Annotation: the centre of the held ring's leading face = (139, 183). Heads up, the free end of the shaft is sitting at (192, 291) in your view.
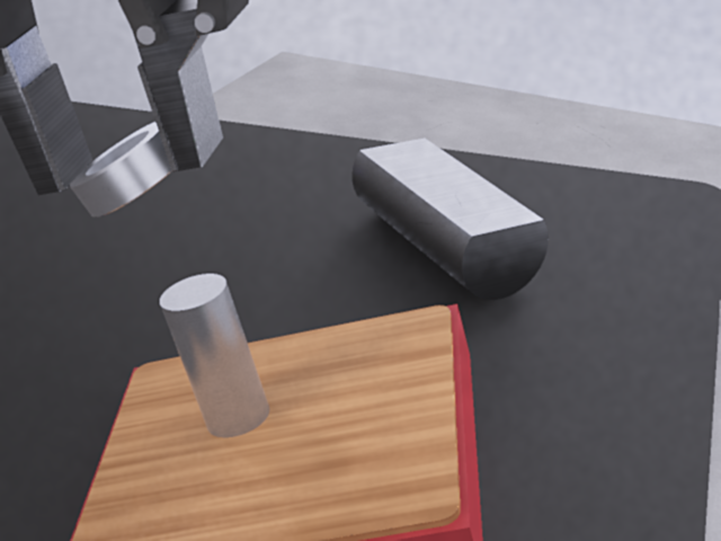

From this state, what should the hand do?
Tilt the held ring's back end 15.5° right and 9.9° toward the camera, pivoting on its leading end. Move the held ring 0.35 cm right and 0.18 cm toward the camera. Then guide it straight on.
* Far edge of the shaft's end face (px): (187, 278)
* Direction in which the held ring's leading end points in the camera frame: [0.53, 0.79, 0.32]
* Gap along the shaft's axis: 3.42 cm
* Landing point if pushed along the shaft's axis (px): (180, 293)
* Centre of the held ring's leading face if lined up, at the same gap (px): (153, 181)
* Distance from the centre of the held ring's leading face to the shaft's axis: 0.39 cm
